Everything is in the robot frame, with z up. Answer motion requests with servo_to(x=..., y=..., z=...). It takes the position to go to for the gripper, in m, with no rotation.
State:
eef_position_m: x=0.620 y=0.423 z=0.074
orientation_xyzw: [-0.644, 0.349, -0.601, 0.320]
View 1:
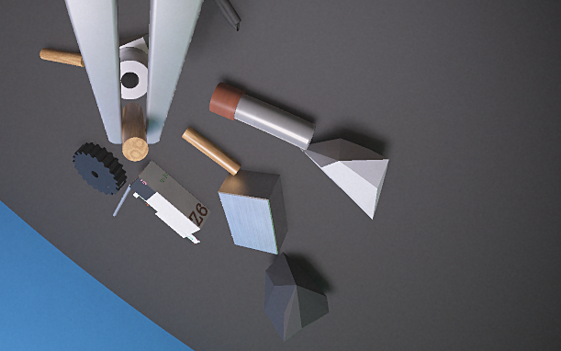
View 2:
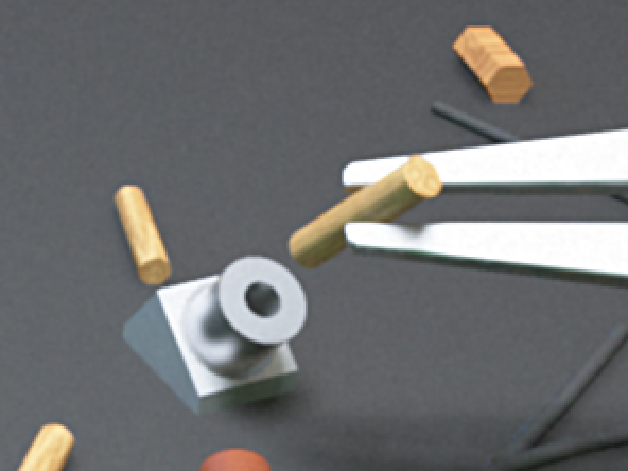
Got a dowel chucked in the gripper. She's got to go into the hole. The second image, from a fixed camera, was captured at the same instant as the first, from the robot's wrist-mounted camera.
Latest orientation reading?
[-0.644, 0.349, -0.601, 0.320]
